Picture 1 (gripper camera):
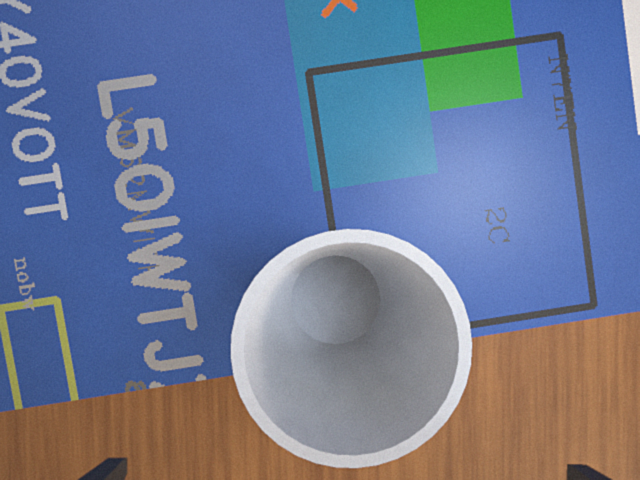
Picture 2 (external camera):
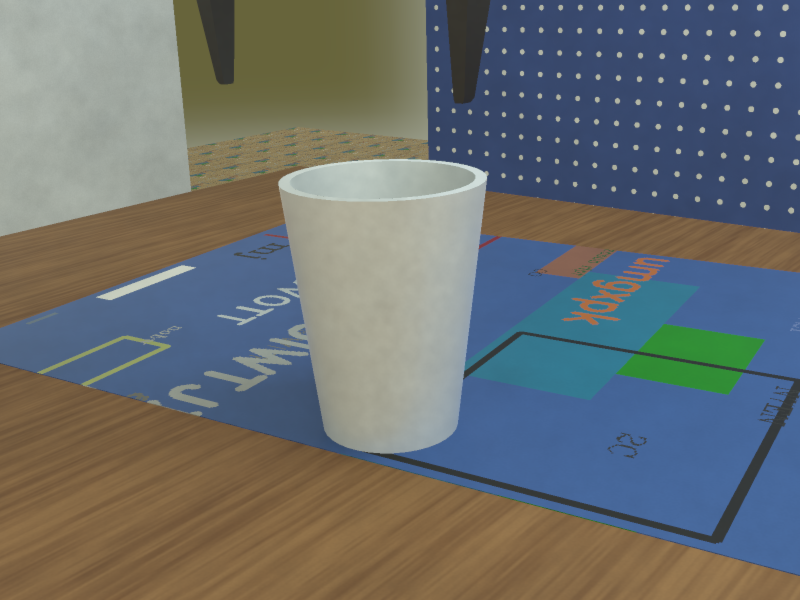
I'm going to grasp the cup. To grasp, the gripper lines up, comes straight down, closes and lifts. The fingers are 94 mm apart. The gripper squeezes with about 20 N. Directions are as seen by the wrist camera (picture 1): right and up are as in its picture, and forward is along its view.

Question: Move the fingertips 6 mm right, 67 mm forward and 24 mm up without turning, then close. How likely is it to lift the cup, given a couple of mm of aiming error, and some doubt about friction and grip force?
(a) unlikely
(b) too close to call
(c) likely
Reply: c

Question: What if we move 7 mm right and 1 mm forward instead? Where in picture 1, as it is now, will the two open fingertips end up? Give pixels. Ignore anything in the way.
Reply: [161, 463] and [594, 469]

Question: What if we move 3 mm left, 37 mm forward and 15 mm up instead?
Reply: [165, 353] and [491, 359]

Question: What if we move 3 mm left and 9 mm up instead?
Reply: [114, 421] and [553, 428]

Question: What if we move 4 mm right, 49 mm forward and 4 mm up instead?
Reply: [202, 380] and [500, 385]
